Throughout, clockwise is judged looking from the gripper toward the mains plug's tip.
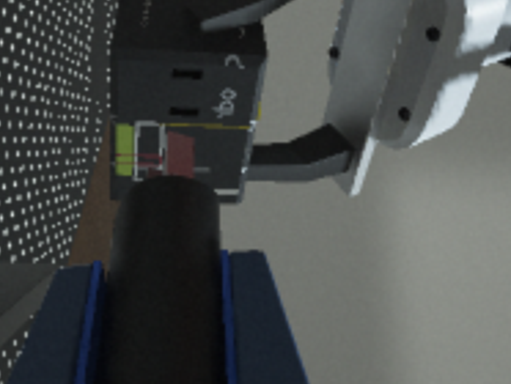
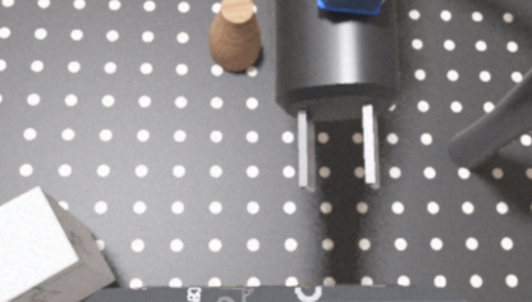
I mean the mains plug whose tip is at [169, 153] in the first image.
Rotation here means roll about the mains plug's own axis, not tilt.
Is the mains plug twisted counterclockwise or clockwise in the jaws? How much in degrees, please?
Clockwise, 27°
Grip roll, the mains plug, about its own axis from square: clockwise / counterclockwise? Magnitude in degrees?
Clockwise, 27°
